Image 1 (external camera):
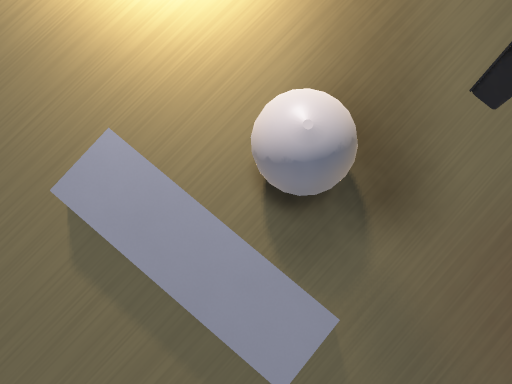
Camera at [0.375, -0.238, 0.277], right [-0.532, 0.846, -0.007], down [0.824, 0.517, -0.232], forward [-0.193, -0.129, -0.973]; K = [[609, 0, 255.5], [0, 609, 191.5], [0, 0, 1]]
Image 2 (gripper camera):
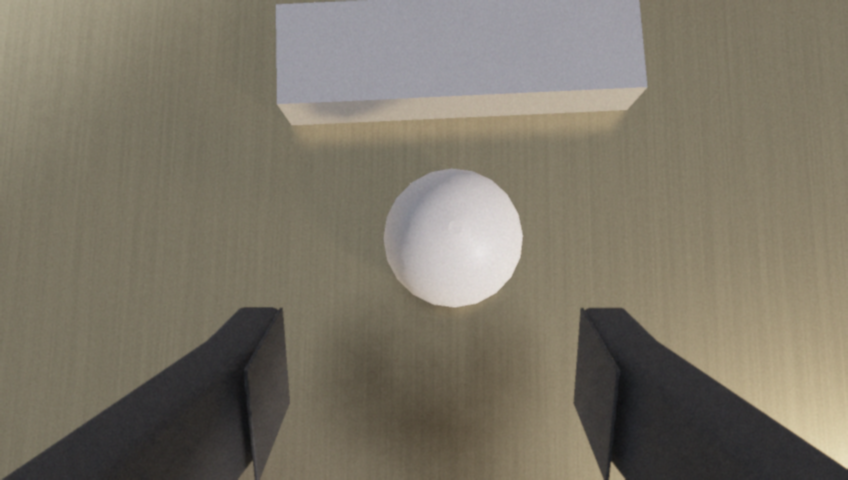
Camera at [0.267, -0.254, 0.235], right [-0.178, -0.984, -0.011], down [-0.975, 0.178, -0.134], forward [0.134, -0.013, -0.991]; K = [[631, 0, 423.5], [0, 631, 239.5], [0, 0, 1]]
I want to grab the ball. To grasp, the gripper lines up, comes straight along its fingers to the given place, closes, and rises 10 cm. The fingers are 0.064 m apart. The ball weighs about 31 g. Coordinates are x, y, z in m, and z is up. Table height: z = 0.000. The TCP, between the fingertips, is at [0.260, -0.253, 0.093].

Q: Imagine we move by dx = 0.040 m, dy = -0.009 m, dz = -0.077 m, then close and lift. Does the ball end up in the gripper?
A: Yes

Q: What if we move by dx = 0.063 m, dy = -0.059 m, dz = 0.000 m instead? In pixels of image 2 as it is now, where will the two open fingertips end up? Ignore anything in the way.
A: [494, 42] and [767, 41]

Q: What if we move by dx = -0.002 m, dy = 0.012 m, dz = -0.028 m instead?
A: [268, 364] and [510, 365]

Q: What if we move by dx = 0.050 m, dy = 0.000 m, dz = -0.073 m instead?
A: [313, 202] and [498, 202]

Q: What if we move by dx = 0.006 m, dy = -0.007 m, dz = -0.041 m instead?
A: [341, 324] and [564, 324]

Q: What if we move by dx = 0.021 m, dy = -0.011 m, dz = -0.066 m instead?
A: [355, 276] and [549, 276]

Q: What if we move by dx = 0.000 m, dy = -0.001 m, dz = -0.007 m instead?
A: [296, 354] and [572, 354]
